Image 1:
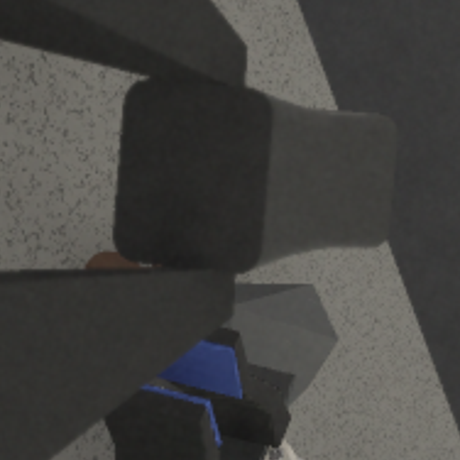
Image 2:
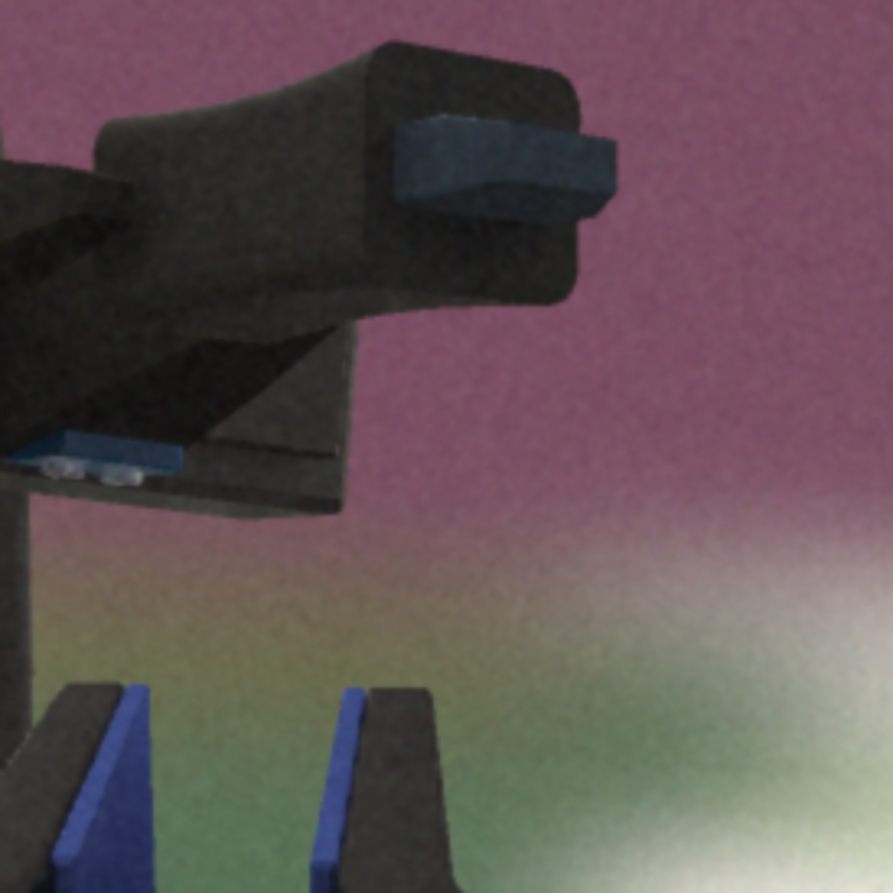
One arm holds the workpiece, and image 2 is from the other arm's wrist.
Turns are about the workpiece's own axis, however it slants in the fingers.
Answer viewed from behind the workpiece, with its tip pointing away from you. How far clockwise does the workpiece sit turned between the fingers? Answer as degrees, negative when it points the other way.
4.5

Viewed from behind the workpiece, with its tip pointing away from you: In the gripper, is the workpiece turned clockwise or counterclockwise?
clockwise

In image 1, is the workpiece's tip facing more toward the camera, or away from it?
away

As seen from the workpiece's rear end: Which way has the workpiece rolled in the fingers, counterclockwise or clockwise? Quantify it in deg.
clockwise, 4.5°
